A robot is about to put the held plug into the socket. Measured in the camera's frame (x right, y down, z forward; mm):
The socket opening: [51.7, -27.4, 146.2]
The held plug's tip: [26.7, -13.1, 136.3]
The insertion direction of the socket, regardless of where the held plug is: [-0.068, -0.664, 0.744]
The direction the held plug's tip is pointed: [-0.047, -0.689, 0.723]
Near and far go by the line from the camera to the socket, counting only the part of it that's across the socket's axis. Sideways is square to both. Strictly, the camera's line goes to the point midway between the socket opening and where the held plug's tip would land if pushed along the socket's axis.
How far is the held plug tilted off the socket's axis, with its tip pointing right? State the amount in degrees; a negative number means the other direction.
+2.0
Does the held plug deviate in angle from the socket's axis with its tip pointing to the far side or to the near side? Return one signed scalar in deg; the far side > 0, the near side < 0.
-1.0
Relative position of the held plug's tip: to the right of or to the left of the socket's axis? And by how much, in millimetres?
left, 24.5 mm
